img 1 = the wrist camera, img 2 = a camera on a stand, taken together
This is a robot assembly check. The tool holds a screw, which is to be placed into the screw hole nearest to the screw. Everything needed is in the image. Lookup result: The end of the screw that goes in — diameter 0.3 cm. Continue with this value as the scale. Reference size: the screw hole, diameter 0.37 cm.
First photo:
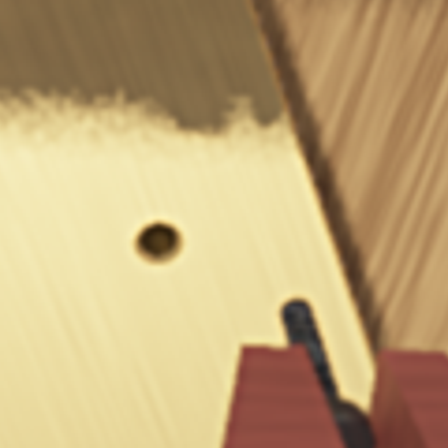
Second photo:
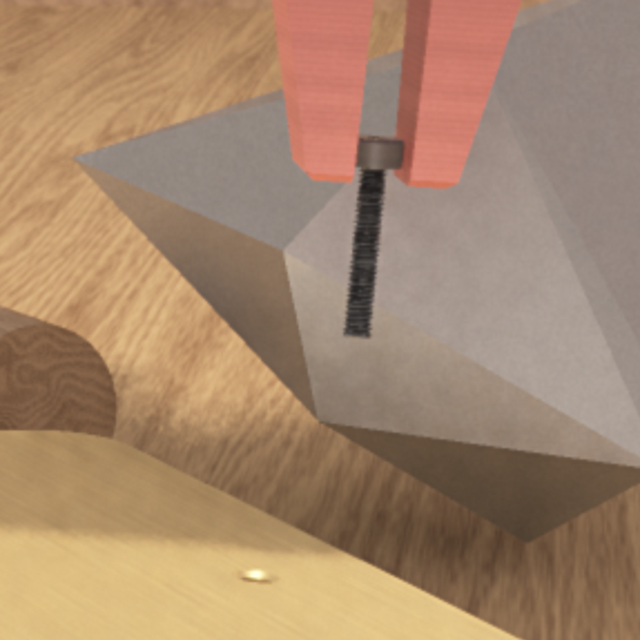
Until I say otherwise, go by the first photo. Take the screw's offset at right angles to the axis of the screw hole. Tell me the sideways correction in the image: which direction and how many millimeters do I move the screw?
Left, 10.2 mm
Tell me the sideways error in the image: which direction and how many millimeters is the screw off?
Right, 10.2 mm
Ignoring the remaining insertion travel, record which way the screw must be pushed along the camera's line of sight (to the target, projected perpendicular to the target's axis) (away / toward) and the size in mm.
Away, 4.3 mm
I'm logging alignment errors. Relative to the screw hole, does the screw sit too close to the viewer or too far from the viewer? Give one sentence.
It sits too close to the viewer.
